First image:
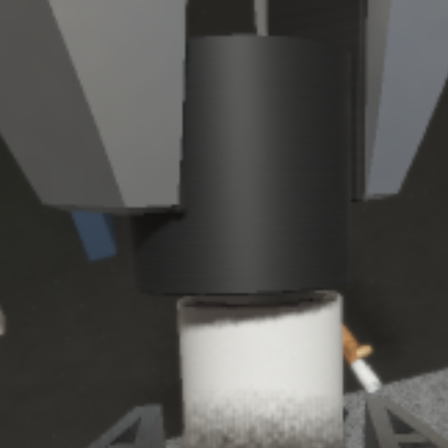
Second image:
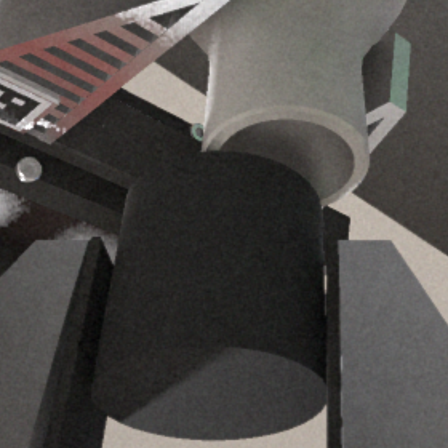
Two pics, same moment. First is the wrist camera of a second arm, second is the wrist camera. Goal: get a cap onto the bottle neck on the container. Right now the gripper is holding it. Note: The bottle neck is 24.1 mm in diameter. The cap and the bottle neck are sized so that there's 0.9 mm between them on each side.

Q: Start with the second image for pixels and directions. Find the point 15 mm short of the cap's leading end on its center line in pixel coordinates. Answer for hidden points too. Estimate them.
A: (218, 304)
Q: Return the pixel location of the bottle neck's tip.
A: (285, 165)
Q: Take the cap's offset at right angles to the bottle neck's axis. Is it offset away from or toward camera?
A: Away
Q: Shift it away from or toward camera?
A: Toward
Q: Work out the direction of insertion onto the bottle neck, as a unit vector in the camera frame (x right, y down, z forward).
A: [-0.03, -0.73, 0.68]
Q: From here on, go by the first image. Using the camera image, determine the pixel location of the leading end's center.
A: (243, 285)
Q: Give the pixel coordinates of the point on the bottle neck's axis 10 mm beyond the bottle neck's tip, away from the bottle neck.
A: (256, 226)
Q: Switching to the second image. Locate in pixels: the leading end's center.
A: (224, 211)
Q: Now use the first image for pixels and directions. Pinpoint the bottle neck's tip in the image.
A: (259, 296)
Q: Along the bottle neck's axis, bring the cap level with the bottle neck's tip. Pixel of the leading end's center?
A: (244, 305)
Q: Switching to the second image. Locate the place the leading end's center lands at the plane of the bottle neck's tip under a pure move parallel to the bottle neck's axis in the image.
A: (226, 197)
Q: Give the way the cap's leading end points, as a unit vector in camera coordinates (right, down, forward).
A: [-0.03, -0.73, 0.68]
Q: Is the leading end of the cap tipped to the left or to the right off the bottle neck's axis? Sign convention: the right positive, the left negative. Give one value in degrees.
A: 0
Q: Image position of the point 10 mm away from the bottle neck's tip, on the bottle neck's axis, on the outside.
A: (285, 224)
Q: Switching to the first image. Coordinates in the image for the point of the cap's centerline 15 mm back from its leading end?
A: (238, 166)
